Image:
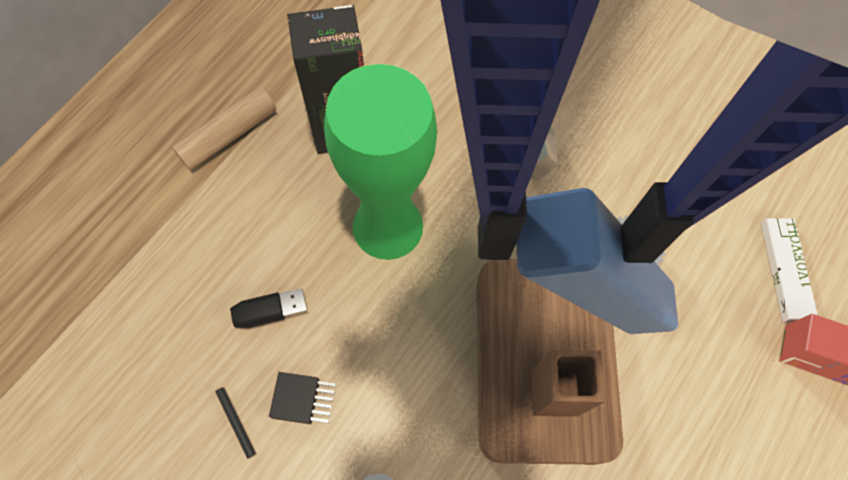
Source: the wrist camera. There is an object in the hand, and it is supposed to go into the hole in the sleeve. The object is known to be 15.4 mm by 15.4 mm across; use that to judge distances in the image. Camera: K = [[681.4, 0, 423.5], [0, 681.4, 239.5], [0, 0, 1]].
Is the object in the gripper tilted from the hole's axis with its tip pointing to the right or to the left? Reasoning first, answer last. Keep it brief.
Tip at (649, 307)
50 mm back along its center line: (607, 273)
If it were straight, that would be at (723, 246)
The difference has a component of 107.9 px to the left
At about 4.4 px/mm, that's 107.9 / 4.4 = 24.5 mm
Its rear end leans asin(24.5 / 50) = 29° that way, so its tip points to the right
=> Right
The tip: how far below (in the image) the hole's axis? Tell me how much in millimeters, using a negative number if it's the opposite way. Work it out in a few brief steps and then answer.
Tip at (649, 307), hole at (577, 375)
Gap along the axis ≈ 89.6 mm
Pushed straight in, it lands at (577, 365)
Its miss has a component of 9.7 px toward the top of the picture
Scale that way ≈ 2.44 px/mm
Offset = 9.7 / 2.44 = 4.0 mm
=> -4.0
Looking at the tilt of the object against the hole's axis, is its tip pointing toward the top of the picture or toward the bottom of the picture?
Up
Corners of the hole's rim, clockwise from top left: (557, 355), (595, 356), (598, 395), (559, 395)
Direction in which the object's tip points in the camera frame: [0.47, 0.24, 0.85]
